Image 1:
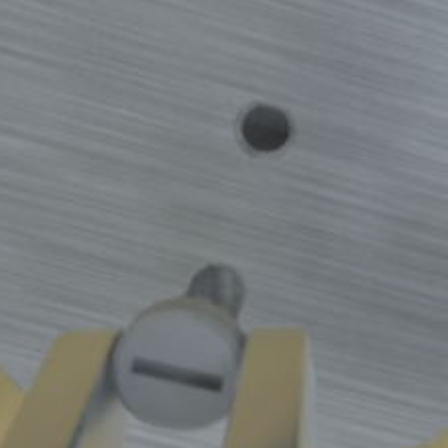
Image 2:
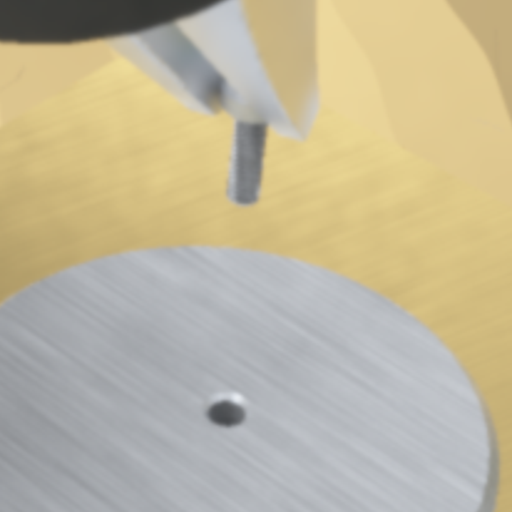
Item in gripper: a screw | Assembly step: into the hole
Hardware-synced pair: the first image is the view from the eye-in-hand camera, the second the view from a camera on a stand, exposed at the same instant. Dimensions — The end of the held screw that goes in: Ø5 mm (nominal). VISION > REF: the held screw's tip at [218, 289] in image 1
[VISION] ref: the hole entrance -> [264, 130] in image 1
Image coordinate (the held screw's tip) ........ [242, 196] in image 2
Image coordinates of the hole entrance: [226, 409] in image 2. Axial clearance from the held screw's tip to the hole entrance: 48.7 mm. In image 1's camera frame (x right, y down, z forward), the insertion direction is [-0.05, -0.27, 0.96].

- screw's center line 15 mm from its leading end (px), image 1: [190, 348]
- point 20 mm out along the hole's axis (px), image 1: [239, 164]
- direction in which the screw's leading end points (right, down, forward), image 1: [-0.08, -0.25, 0.97]
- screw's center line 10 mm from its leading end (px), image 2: [248, 142]
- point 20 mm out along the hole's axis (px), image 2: [232, 317]
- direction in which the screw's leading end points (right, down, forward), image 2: [-0.02, 0.81, 0.59]
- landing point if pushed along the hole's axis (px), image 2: [228, 433]
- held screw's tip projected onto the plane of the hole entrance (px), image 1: [286, 166]

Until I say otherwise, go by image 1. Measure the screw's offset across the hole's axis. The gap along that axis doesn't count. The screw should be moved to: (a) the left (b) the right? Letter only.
a

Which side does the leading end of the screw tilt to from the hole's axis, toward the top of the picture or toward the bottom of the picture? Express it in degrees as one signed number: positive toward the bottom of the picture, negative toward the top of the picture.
1

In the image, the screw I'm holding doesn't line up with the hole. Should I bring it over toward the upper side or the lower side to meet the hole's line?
upper

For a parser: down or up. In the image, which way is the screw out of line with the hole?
down

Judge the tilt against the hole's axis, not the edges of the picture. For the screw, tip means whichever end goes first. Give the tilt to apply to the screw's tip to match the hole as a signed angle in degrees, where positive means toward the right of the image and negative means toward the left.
+2°

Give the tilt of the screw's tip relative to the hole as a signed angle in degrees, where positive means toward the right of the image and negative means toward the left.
-2°
